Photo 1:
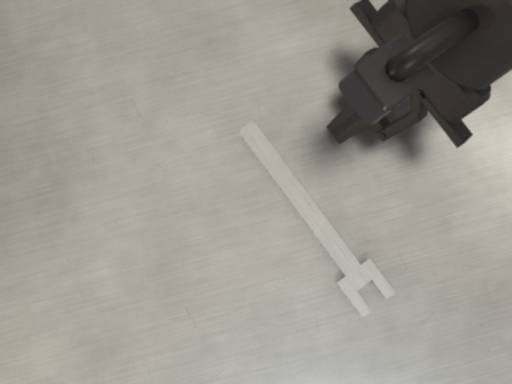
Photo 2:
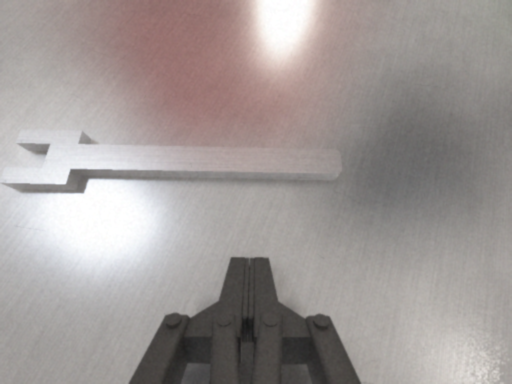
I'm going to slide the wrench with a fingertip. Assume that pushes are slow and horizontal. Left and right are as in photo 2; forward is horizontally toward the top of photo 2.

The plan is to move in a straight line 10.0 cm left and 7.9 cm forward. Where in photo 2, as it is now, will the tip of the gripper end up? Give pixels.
(67, 117)

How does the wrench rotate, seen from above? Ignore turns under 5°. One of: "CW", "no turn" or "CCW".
CW
